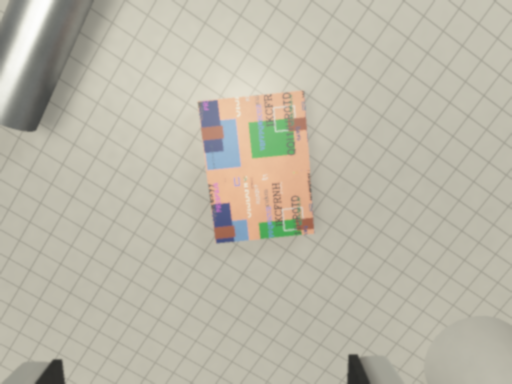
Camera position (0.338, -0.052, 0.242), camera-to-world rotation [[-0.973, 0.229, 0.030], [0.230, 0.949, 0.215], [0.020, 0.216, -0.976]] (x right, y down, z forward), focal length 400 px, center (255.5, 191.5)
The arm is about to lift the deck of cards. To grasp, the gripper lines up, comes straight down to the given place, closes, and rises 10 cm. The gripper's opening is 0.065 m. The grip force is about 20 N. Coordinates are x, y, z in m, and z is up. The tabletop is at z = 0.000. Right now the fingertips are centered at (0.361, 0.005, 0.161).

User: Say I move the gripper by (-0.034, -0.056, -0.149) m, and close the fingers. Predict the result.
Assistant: A finger hits the deck of cards on the way in.
